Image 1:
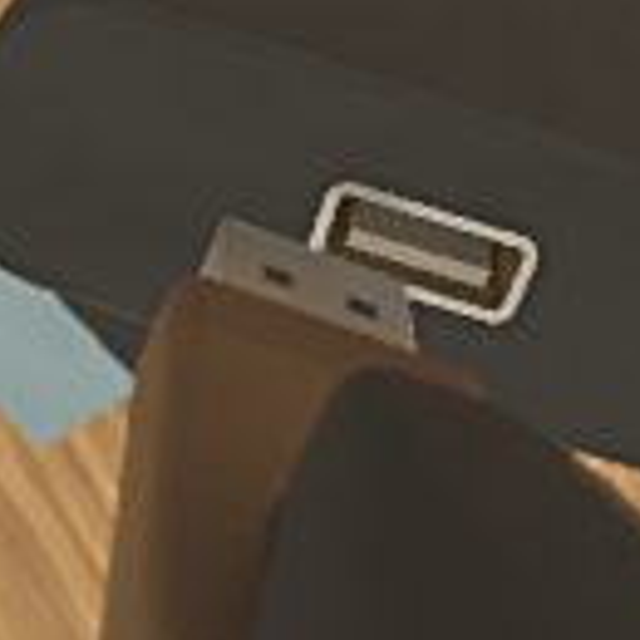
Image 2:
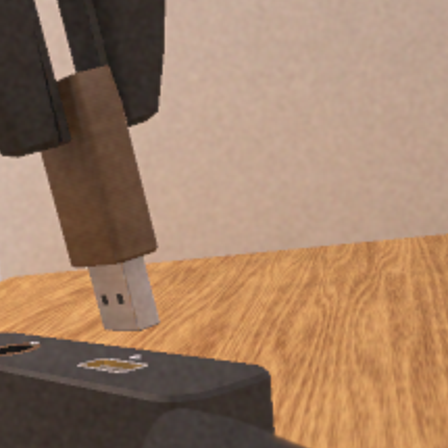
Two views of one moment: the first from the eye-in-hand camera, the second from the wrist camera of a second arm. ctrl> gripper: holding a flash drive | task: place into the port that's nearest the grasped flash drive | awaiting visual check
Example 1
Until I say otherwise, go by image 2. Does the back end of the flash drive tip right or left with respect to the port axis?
left

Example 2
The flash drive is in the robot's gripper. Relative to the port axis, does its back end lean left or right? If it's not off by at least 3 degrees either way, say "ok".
left

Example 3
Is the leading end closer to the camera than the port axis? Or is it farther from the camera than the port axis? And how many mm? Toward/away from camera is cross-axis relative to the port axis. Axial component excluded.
closer, 6.2 mm

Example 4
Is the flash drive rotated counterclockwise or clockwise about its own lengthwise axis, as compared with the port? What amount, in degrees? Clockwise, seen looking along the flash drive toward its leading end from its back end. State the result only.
clockwise, 6 degrees

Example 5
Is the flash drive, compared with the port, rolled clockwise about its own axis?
yes

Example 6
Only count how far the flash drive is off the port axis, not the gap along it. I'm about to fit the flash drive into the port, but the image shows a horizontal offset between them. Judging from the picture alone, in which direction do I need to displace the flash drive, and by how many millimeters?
Left, 4.2 mm.

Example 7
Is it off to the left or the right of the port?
right
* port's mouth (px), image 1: (422, 253)
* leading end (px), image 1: (302, 278)
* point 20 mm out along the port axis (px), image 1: (409, 441)
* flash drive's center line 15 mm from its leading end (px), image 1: (308, 410)
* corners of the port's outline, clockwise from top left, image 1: (341, 191), (528, 250), (499, 313), (317, 256)
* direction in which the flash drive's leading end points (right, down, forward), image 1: [0.00, -0.40, 0.92]
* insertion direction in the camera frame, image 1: [0.12, -0.47, 0.88]
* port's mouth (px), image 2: (111, 365)
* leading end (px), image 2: (131, 327)
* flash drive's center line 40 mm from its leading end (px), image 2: (70, 93)
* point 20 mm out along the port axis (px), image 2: (98, 254)
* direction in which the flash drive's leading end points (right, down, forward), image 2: [0.27, 0.94, 0.22]
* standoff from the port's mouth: 7.5 mm
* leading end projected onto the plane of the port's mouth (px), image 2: (136, 369)
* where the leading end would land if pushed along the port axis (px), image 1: (314, 216)
